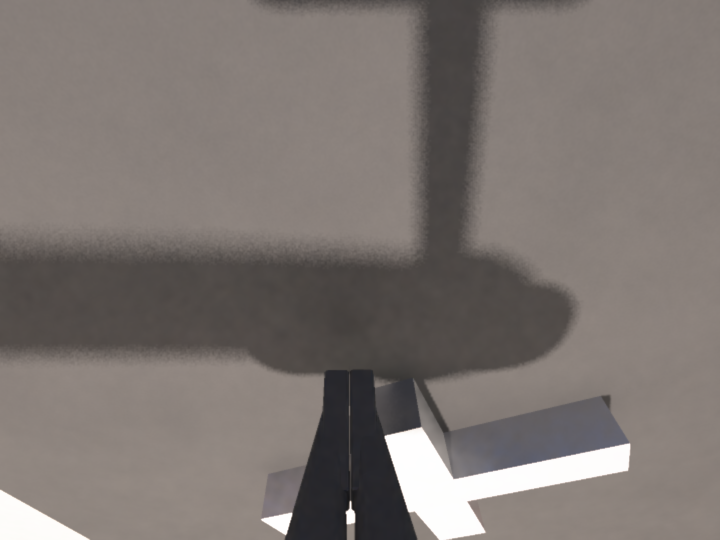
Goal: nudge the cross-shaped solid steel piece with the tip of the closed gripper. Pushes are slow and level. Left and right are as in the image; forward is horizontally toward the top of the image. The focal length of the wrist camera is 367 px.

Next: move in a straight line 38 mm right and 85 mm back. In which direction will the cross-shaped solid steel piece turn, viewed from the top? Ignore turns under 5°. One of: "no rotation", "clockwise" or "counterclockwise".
no rotation

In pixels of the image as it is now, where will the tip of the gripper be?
(430, 486)

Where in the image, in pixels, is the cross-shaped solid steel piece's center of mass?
(428, 472)

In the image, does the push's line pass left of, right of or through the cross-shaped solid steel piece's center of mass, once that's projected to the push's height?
Through it
